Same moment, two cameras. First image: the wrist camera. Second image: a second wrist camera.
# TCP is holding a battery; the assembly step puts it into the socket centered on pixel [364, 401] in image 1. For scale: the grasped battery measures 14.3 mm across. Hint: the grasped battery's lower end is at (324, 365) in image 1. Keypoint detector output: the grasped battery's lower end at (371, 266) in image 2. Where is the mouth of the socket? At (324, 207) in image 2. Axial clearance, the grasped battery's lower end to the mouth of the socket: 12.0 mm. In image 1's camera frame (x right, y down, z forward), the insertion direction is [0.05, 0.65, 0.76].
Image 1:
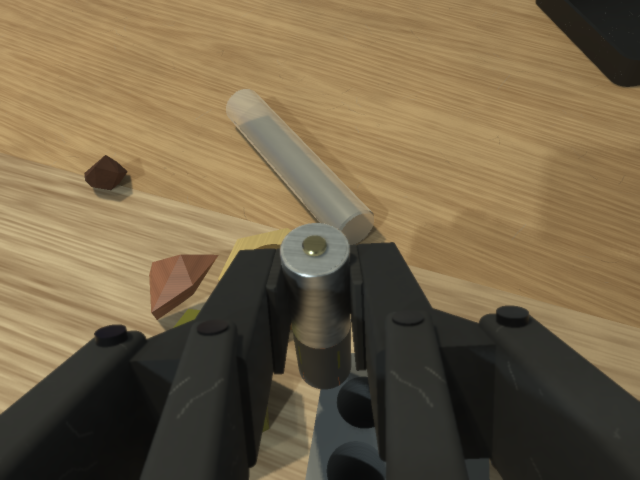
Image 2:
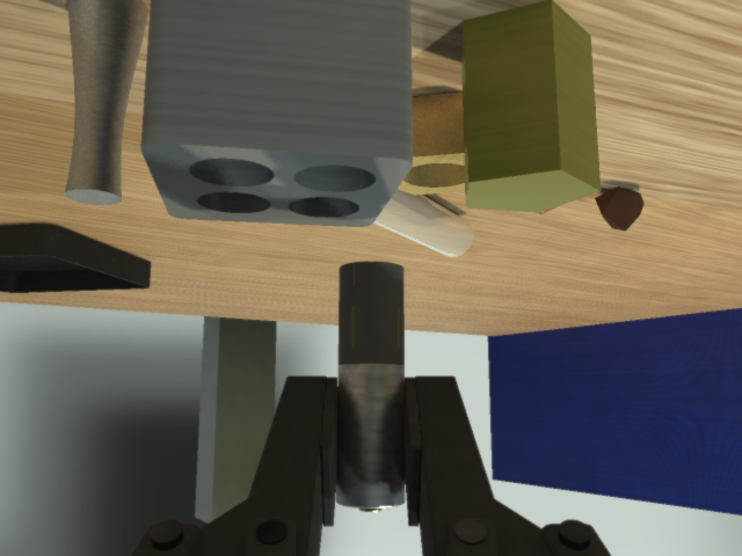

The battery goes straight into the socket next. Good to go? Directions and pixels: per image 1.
No. Move the battery 10 mm right and 5 mm closer to the camera. Then slide it straight in.
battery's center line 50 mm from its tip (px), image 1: (314, 247)
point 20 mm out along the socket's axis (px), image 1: (364, 367)
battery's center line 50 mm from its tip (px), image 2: (370, 503)
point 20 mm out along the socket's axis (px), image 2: (322, 299)
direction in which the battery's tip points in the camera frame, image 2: [0.00, -0.98, 0.18]
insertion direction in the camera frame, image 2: [0.00, -0.98, 0.18]
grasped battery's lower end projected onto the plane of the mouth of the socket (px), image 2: (371, 214)
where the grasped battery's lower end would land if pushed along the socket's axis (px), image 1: (326, 385)
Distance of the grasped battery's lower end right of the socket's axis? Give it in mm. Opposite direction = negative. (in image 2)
10
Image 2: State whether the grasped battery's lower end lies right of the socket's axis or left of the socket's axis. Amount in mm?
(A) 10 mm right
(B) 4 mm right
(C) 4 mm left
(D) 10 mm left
A
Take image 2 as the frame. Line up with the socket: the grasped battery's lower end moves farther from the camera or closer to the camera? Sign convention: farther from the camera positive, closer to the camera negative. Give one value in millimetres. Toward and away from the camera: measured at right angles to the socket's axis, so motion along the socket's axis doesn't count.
-5
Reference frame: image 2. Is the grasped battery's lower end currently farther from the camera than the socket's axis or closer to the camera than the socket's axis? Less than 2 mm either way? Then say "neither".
farther
